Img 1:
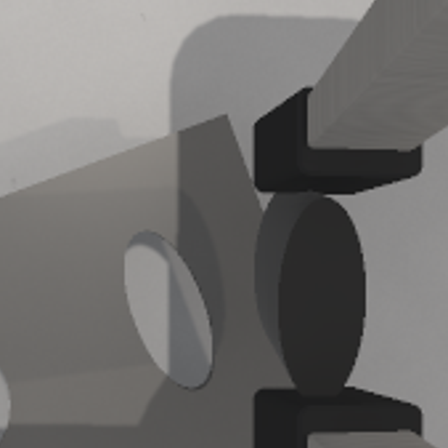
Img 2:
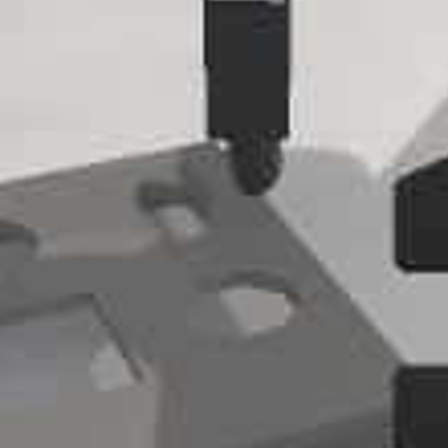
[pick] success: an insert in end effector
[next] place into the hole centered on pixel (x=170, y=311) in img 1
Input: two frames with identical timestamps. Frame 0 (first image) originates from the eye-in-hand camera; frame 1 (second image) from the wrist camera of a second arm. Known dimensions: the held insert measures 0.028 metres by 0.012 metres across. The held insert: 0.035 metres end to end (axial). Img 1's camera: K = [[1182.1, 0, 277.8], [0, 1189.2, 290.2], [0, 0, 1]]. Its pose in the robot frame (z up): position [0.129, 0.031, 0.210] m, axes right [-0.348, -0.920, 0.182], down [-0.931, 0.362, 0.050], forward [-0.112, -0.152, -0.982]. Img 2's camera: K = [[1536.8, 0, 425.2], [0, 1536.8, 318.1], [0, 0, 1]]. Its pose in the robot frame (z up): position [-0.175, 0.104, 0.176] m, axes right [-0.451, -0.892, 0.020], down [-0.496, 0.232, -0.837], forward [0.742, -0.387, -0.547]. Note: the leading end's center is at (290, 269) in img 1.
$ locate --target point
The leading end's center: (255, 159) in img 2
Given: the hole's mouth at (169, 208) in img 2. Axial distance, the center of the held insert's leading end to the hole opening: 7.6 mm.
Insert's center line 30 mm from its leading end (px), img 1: (317, 296)
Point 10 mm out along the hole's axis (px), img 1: (175, 315)
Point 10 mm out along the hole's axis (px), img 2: (165, 167)
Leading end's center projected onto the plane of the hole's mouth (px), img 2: (257, 190)
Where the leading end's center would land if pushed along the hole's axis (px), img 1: (282, 267)

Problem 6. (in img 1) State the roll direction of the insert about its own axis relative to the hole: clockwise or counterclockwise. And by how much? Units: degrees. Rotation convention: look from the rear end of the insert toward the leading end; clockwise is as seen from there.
Clockwise, 21 deg

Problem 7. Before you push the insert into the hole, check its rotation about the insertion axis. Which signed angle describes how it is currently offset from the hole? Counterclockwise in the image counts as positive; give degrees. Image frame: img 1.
-21°

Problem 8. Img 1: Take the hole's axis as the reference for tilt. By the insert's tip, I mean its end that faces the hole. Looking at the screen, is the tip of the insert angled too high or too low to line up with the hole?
Too high

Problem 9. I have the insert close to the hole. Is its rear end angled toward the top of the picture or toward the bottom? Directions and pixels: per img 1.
Bottom

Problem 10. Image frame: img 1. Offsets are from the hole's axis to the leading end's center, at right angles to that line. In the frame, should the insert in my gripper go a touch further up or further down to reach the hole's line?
down

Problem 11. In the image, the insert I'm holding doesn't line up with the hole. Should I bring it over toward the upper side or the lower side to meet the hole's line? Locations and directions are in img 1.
lower

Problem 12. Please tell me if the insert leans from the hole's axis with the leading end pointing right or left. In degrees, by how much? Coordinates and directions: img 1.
Right, 4 deg

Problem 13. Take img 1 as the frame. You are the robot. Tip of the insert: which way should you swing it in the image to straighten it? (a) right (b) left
b

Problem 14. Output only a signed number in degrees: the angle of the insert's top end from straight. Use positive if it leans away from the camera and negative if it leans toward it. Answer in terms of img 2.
-5

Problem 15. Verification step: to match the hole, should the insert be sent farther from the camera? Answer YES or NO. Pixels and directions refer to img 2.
NO

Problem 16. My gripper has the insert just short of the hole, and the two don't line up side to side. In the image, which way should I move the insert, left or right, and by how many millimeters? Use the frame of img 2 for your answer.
Left, 19.3 mm
